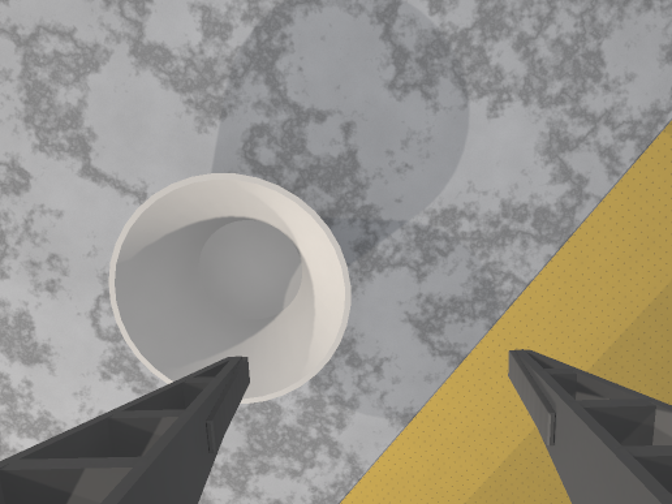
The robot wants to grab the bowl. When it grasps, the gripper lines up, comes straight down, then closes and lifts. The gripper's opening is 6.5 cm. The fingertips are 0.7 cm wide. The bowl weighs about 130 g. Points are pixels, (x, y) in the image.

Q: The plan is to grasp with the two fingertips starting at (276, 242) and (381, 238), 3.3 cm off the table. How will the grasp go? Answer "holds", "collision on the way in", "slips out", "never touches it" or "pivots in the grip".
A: pivots in the grip
